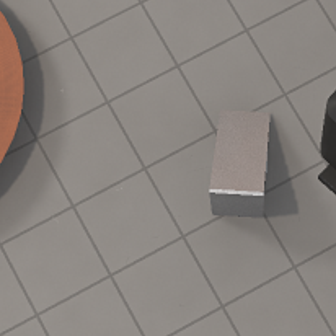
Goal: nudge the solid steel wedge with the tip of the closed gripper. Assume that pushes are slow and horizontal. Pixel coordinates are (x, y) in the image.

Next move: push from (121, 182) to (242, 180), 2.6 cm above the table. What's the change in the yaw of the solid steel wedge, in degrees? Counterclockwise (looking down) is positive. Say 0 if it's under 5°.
41
